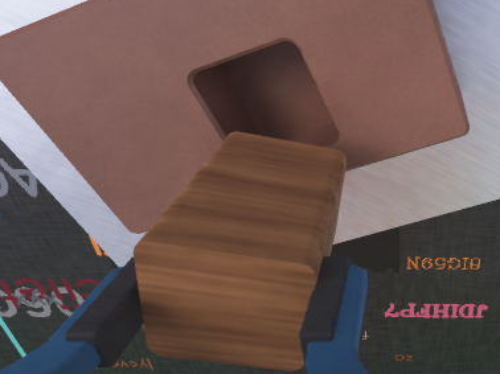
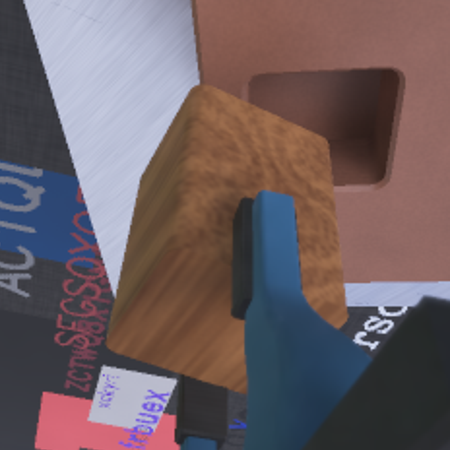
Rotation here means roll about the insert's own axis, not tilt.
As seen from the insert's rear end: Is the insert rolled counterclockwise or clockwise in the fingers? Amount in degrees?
clockwise, 12.7°
